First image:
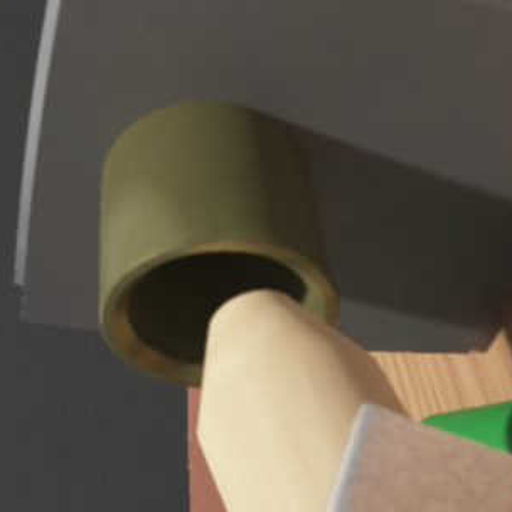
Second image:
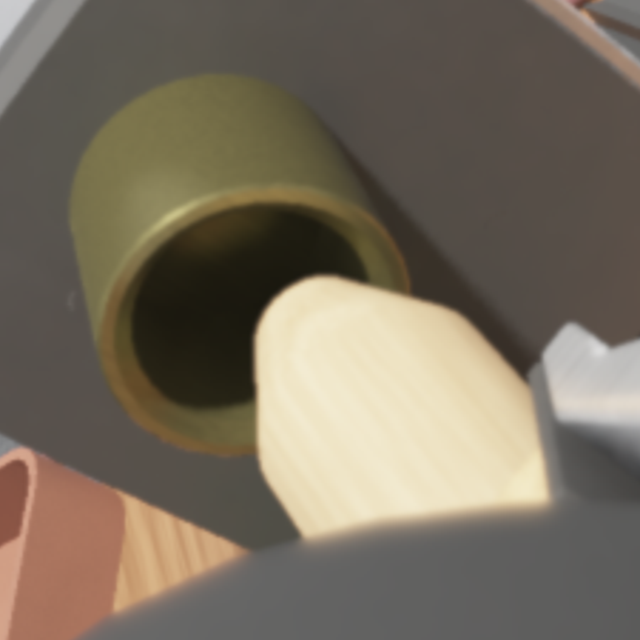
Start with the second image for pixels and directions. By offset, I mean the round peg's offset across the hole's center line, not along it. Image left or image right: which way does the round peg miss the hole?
Image right

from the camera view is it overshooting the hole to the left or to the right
to the right

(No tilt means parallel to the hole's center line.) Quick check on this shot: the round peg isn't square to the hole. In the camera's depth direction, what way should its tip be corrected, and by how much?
Away from the camera, 7°

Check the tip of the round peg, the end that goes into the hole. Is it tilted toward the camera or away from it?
Toward the camera

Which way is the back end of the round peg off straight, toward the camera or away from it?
Away from the camera, by 7°.

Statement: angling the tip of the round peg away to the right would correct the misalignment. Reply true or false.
true
